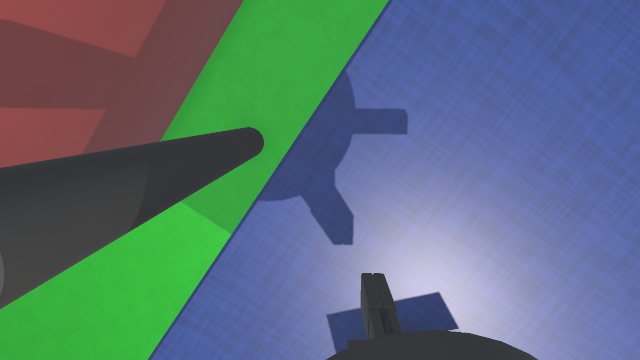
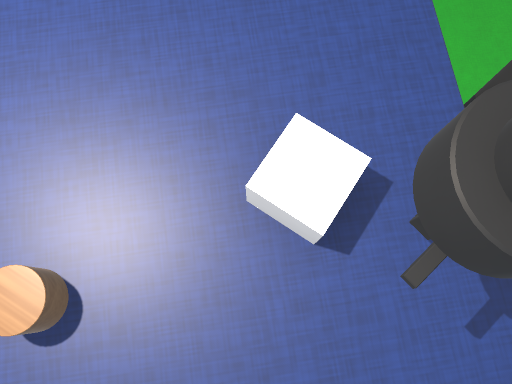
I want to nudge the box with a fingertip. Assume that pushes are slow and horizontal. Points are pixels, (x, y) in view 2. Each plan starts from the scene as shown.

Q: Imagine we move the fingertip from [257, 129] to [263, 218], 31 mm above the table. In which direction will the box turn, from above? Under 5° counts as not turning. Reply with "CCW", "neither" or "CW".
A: CCW

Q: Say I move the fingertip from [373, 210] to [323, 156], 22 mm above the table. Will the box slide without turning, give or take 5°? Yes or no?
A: No

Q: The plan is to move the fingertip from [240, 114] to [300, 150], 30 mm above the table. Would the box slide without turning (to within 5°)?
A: No.

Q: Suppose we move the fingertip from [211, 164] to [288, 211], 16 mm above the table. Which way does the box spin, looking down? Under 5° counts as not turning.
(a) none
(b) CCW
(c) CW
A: b

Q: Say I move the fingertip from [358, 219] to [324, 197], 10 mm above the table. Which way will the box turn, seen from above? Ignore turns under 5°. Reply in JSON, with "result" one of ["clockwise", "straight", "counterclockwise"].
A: {"result": "straight"}

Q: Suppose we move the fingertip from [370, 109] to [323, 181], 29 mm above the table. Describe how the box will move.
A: It slides, and turns clockwise by about 20° (seen from above).

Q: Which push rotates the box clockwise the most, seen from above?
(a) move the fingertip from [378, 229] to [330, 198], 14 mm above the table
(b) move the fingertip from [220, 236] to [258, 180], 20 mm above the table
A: (b)

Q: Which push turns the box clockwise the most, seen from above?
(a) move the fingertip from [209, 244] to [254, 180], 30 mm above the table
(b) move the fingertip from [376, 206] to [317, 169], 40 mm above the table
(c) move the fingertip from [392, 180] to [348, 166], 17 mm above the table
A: (a)
